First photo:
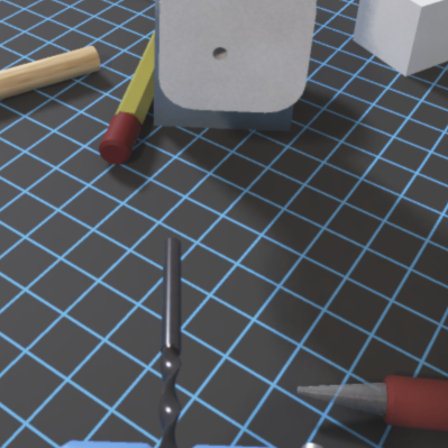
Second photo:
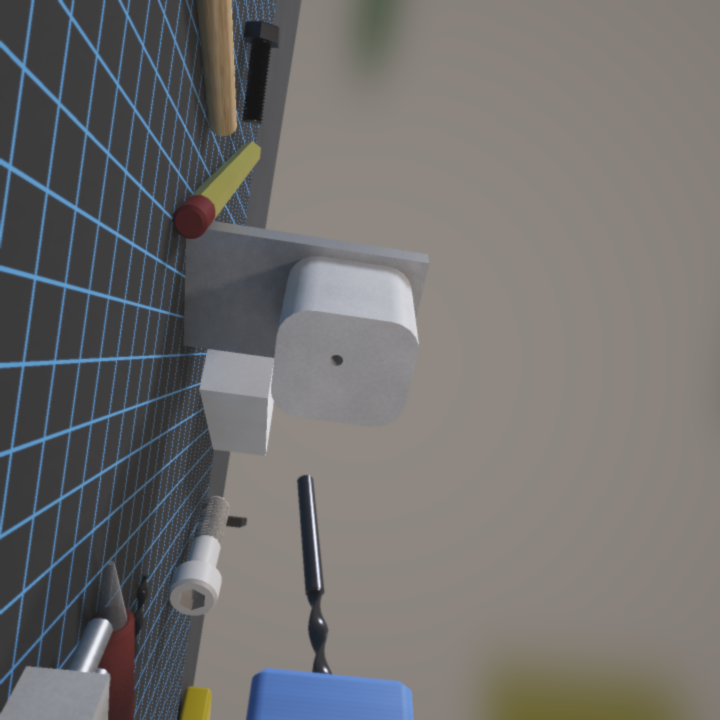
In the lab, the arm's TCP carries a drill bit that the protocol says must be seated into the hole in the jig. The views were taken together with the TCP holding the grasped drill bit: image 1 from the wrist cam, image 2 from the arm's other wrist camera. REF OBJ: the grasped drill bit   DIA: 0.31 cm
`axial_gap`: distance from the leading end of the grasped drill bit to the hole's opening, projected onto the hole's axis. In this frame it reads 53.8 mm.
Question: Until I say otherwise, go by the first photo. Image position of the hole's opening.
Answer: [220, 53]
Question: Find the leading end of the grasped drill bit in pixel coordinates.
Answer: [172, 243]
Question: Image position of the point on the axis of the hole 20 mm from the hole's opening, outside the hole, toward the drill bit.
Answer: [220, 105]
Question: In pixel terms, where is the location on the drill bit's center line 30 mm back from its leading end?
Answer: [170, 381]
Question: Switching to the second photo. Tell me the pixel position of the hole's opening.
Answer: [336, 360]
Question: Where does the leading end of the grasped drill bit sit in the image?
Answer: [305, 479]
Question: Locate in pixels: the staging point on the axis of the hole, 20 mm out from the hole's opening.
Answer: [333, 407]
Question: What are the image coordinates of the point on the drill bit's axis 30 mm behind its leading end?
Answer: [317, 623]
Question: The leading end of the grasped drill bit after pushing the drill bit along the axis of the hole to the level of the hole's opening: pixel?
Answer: [319, 330]
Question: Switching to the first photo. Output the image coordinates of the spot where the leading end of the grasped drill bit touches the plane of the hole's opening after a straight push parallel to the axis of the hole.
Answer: [183, 72]
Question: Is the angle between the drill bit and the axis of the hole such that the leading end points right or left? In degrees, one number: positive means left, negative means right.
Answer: 2
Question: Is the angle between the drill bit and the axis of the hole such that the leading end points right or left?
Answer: left
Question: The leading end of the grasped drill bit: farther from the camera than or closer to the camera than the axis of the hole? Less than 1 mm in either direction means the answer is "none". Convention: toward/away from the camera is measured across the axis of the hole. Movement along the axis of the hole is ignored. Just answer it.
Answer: farther
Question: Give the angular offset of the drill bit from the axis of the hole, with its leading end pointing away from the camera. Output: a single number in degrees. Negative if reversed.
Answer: 8
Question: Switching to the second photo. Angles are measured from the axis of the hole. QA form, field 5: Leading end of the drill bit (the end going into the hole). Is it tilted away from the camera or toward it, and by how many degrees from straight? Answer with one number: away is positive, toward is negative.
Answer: -3°
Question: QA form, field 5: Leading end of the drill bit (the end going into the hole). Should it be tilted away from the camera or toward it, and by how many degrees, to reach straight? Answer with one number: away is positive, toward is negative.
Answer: 3°
